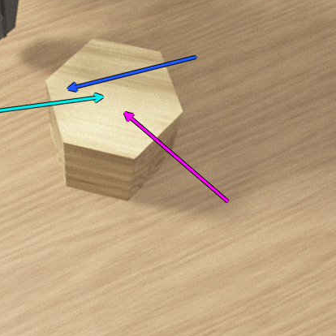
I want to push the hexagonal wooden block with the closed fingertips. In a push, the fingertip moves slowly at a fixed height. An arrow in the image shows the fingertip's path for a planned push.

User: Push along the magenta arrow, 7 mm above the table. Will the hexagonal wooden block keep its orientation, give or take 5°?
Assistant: No
